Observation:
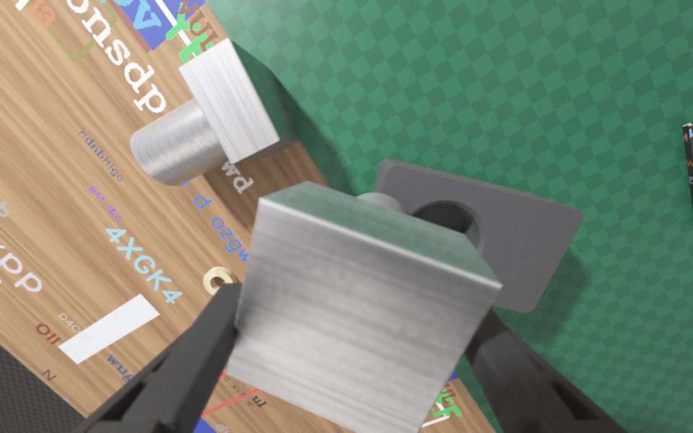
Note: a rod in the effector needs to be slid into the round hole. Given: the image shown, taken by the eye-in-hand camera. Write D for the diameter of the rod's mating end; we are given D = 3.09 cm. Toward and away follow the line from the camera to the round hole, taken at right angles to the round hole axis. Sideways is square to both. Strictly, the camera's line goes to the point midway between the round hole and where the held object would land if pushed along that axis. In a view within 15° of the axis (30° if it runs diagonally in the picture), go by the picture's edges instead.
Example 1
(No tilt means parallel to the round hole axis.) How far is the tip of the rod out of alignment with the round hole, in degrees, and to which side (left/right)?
6 degrees, right
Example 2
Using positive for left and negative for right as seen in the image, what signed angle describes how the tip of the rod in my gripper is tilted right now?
-6°
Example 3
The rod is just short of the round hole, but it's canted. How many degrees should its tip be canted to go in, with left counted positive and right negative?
+6°
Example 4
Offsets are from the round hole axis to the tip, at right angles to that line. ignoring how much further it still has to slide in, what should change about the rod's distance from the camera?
make it farther
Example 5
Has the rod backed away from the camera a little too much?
No
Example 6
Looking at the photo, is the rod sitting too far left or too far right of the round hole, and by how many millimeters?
Too far left, 24 mm
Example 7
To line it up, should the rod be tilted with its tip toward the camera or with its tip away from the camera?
Tilt it 5° with its tip toward the camera.
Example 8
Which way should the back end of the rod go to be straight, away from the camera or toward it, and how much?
Away from the camera, 5 degrees.
